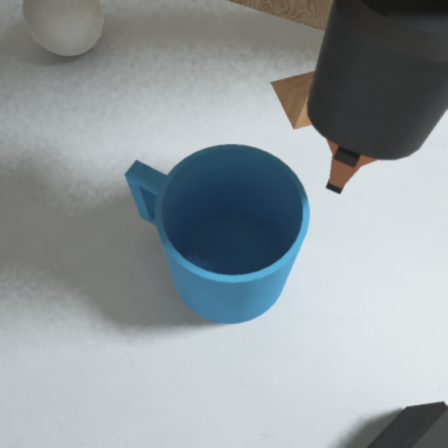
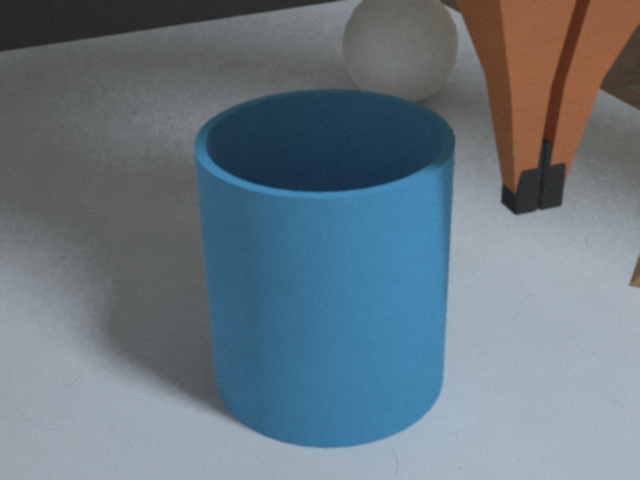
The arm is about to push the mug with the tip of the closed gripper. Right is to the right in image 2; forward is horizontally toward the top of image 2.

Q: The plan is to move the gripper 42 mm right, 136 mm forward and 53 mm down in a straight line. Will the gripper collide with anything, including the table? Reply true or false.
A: false
